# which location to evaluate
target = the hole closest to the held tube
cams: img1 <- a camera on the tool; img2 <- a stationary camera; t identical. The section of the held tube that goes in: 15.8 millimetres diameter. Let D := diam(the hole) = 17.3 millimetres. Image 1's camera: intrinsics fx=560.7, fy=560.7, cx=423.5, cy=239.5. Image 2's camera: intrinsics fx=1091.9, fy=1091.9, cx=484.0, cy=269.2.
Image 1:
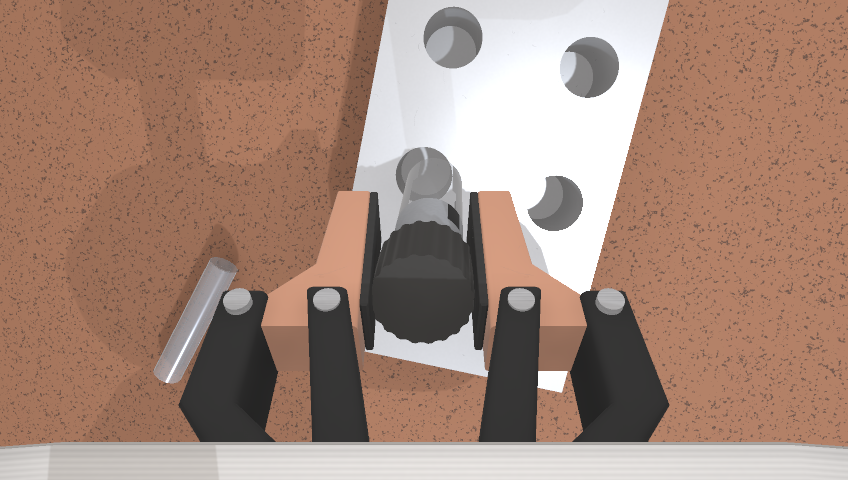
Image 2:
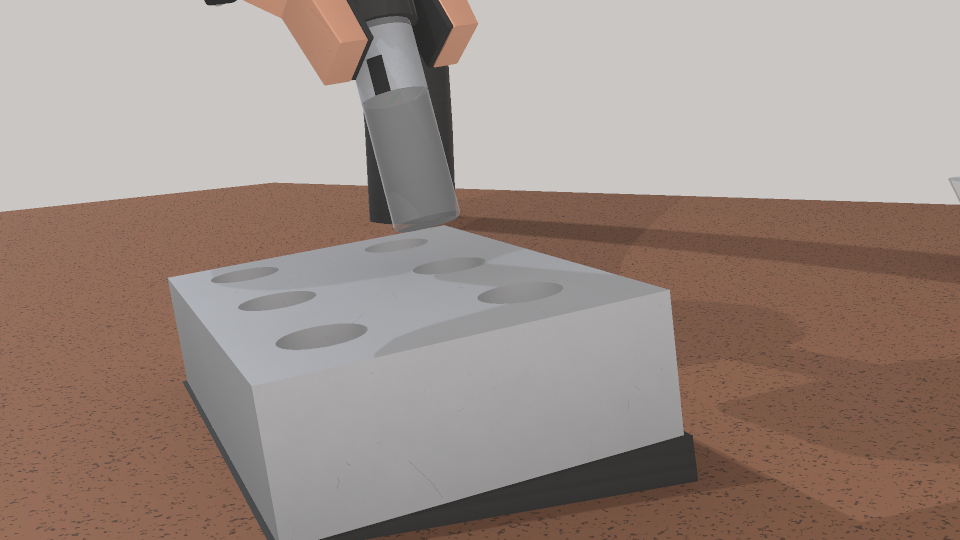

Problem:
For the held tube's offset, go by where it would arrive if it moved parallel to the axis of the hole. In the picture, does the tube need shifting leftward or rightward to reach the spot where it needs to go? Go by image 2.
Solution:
It needs shifting rightward.
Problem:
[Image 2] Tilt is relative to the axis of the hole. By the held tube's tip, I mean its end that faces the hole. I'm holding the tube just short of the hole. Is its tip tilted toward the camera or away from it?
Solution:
Toward the camera.
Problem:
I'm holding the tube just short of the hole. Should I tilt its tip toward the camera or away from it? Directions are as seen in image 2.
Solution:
Away from the camera.
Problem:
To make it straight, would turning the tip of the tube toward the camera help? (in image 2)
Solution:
No
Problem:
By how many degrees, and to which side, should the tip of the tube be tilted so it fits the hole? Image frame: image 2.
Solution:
7° to the left
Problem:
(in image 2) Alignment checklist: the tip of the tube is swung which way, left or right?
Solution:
right
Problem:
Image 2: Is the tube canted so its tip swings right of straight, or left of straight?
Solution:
Right
